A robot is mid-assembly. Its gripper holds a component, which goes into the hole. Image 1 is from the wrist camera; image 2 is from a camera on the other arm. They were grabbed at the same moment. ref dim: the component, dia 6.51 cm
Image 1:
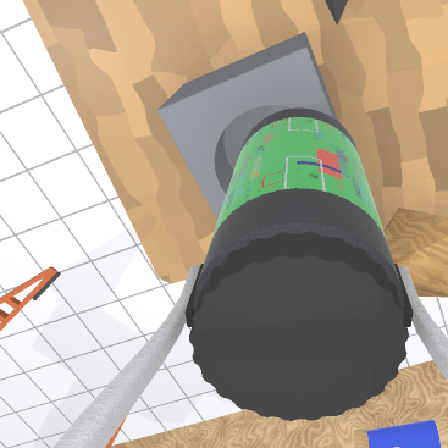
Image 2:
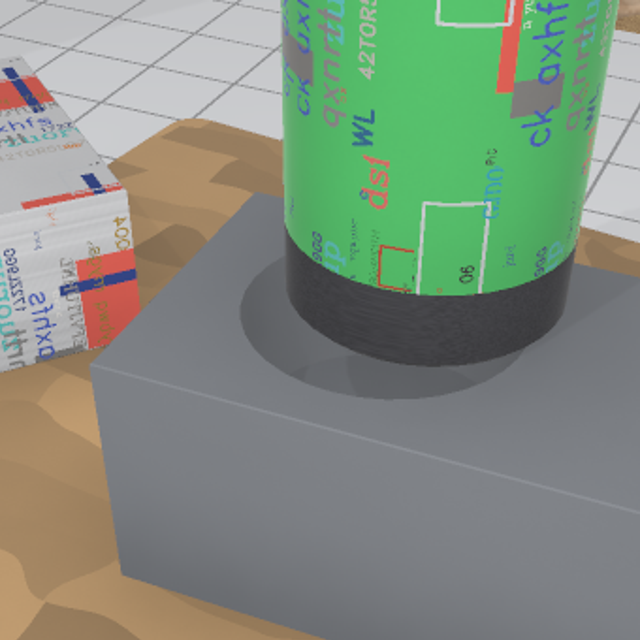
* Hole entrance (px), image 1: (275, 165)
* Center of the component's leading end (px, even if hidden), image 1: (299, 166)
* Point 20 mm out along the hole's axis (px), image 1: (273, 180)
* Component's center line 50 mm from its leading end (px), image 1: (299, 207)
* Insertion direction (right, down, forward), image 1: [0.00, -0.47, 0.88]
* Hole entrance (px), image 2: (386, 310)
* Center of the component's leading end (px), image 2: (425, 289)
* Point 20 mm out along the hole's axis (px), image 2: (390, 231)
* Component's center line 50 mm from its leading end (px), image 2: (442, 76)
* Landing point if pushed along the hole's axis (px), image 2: (425, 289)
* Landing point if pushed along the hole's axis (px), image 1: (299, 166)
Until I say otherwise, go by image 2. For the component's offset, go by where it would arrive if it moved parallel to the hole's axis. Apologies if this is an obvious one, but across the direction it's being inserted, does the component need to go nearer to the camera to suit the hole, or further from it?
nearer
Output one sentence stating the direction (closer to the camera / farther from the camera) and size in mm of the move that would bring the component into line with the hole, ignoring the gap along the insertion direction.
Move it 9.8 mm closer to the camera.
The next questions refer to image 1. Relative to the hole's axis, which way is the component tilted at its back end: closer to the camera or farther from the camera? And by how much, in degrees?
0°
